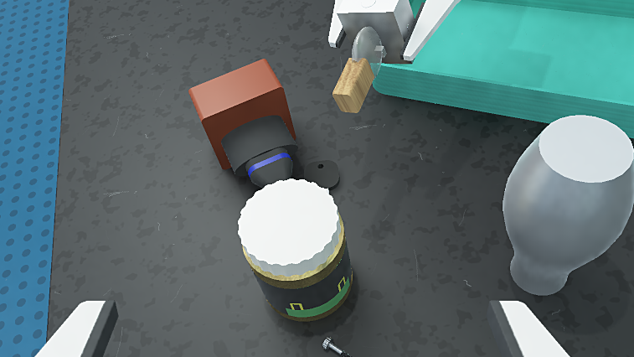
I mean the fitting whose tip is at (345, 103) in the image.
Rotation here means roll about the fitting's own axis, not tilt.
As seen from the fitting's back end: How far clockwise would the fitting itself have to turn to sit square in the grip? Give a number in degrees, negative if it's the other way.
-12.4
